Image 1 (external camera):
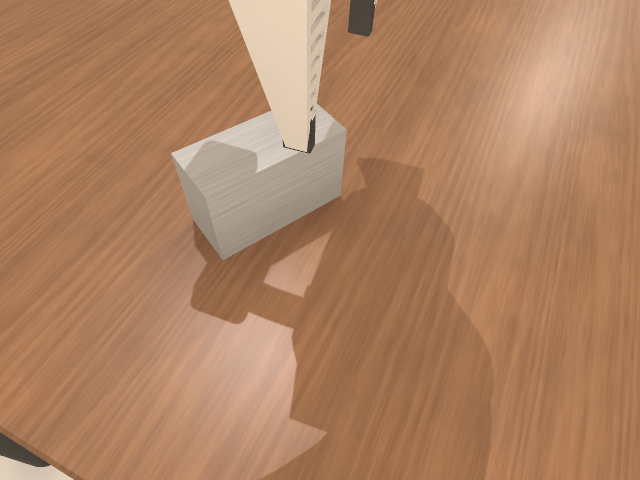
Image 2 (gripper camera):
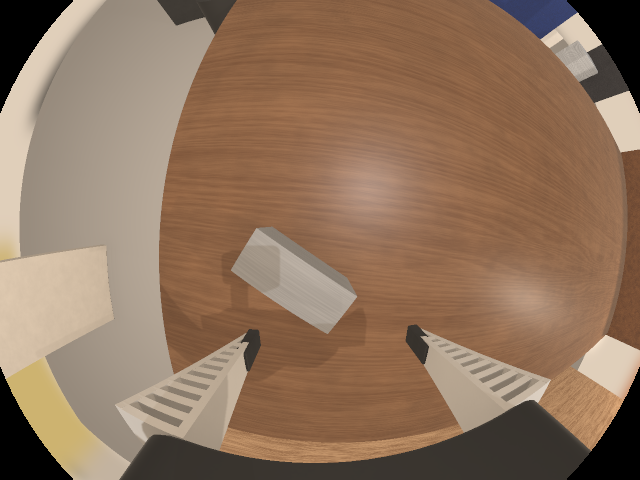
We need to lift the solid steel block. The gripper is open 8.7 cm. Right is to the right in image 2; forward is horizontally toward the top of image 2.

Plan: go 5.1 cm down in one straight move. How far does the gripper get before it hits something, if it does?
All the way
